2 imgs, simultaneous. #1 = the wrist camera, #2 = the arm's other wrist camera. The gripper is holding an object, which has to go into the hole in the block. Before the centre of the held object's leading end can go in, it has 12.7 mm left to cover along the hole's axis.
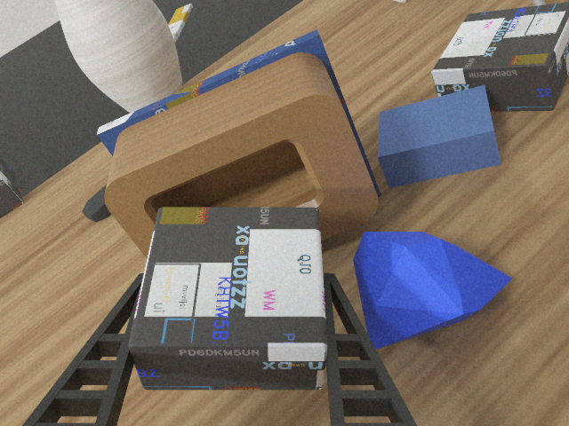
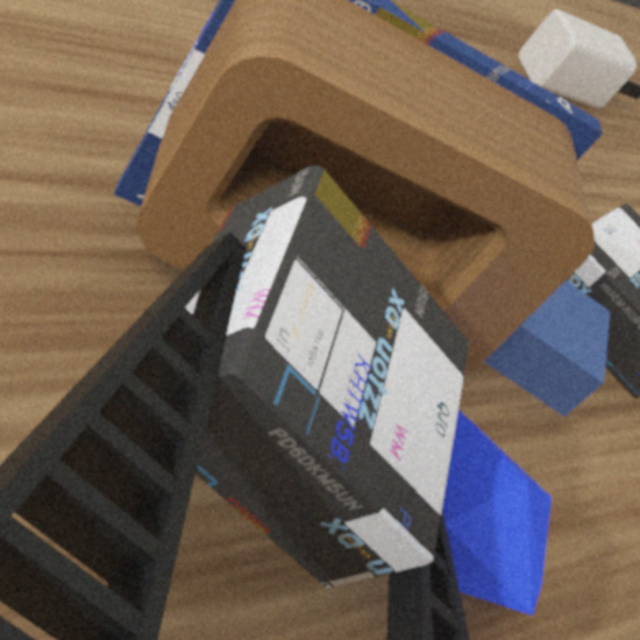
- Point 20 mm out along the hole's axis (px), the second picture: [356, 300]
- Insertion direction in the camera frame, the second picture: [-0.01, -0.65, 0.76]
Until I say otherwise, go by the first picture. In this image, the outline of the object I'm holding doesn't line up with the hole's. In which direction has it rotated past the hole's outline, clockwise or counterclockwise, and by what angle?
Clockwise, 22°.
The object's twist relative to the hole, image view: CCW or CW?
CW
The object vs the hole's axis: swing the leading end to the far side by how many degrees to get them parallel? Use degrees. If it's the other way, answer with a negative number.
8
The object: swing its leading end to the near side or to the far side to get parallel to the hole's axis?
Far side
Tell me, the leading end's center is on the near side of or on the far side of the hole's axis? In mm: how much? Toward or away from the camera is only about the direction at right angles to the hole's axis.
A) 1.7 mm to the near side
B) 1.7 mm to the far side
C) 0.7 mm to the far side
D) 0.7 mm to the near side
B
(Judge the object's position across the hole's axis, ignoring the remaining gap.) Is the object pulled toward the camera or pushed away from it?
pushed
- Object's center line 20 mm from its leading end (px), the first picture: [236, 284]
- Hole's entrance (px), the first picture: [235, 202]
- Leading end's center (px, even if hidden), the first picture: [240, 231]
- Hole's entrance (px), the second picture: [359, 225]
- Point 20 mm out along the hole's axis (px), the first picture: [239, 243]
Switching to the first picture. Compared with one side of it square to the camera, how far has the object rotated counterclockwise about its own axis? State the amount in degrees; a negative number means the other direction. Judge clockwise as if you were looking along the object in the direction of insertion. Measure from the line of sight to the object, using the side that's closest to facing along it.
6
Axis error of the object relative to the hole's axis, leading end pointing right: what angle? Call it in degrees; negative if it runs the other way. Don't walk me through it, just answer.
7
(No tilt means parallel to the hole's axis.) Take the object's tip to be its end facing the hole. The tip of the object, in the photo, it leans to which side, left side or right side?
right
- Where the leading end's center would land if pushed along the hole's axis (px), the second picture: [354, 231]
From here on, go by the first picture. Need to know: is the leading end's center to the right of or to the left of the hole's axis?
Right
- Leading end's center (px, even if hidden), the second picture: [352, 278]
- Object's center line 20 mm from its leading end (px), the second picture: [326, 360]
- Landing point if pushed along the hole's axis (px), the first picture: [238, 206]
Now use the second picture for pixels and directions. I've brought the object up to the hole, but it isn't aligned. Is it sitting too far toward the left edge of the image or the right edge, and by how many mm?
The left edge, 0.9 mm
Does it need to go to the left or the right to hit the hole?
right
